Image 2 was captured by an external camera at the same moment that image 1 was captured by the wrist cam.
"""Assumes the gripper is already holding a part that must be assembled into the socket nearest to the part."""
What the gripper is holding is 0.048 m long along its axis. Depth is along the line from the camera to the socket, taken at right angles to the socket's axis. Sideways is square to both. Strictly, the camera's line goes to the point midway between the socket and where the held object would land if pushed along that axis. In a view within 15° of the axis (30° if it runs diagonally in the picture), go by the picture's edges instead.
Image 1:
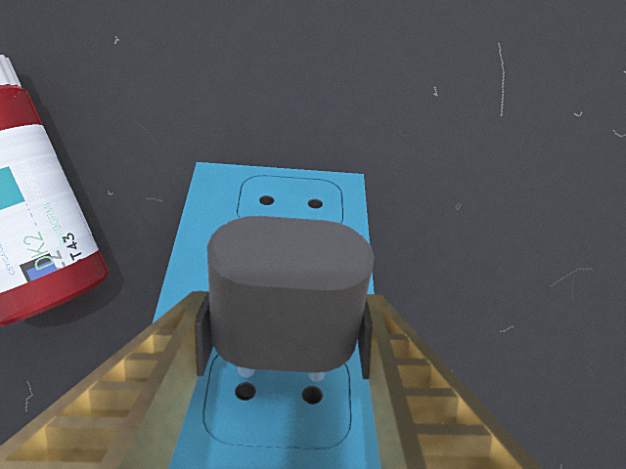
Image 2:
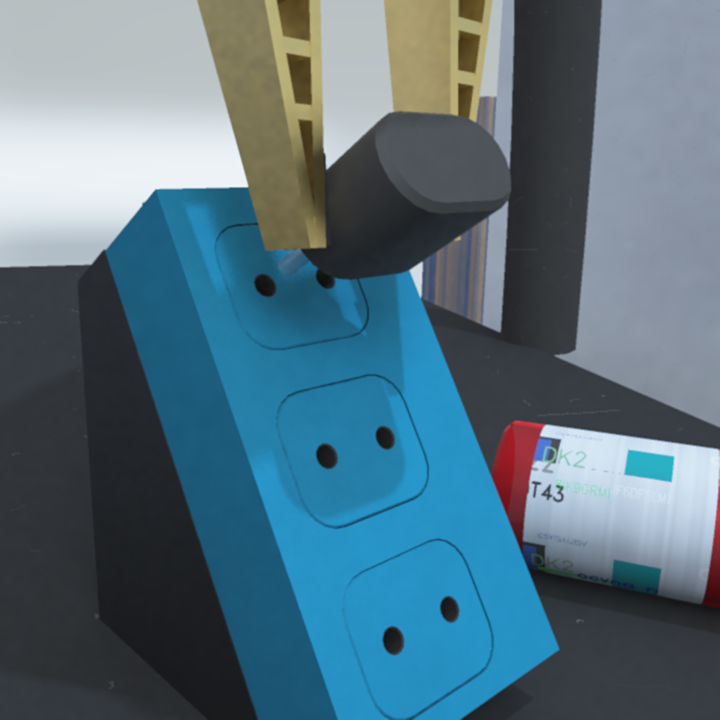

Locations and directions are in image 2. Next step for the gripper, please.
It's lined up and straight, so slide it straight in.
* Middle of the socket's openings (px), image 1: (279, 393)
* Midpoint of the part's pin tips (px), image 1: (281, 373)
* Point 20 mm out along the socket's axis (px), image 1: (282, 350)
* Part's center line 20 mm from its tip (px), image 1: (285, 327)
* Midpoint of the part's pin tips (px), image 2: (316, 265)
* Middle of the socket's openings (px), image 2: (296, 281)
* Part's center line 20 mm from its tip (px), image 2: (366, 225)
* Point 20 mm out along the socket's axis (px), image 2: (343, 245)
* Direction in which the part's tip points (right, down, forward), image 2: [-0.58, 0.35, 0.73]
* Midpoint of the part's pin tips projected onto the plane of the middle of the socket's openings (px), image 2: (295, 281)
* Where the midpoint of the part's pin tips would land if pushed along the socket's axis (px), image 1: (279, 393)
